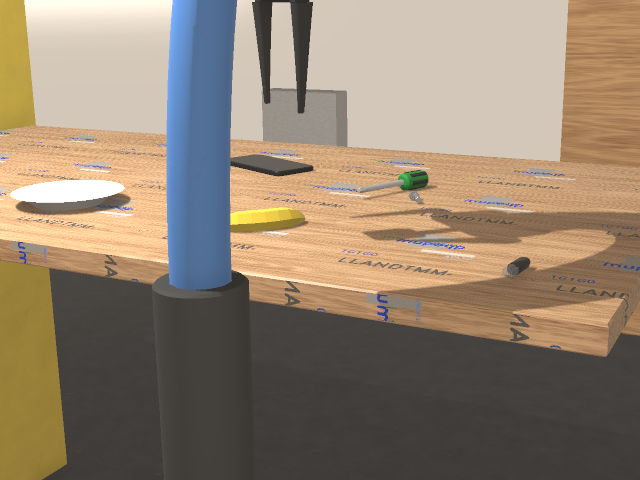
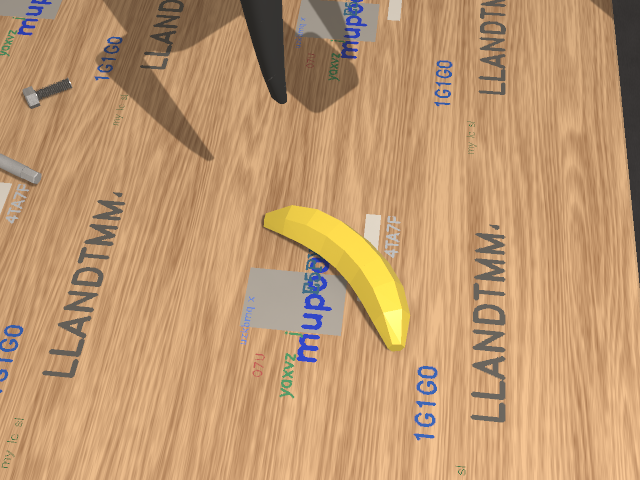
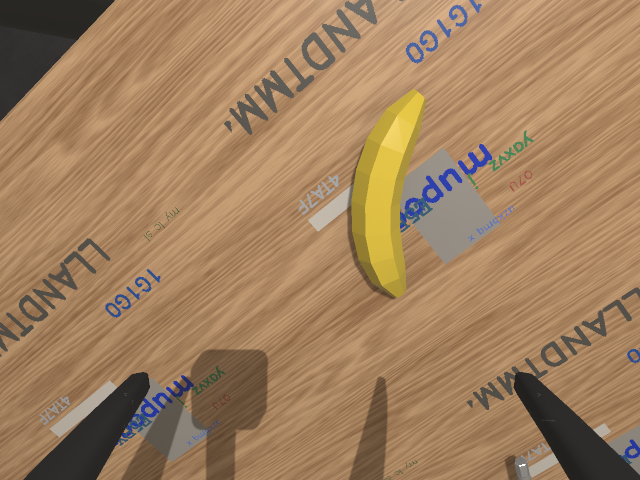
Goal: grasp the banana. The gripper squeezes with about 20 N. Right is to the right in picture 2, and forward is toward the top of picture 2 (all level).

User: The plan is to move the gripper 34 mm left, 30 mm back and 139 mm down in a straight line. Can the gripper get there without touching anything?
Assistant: Yes.
